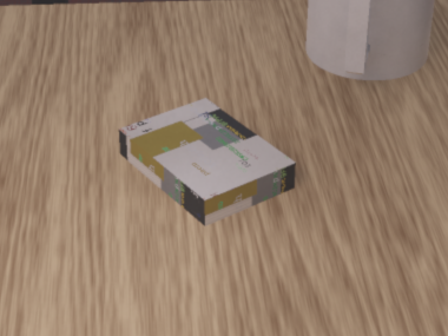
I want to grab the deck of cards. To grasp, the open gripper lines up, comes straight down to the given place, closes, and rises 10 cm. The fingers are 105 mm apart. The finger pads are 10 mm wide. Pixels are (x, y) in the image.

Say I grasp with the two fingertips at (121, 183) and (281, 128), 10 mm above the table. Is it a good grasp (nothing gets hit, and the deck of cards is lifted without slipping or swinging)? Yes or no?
Yes
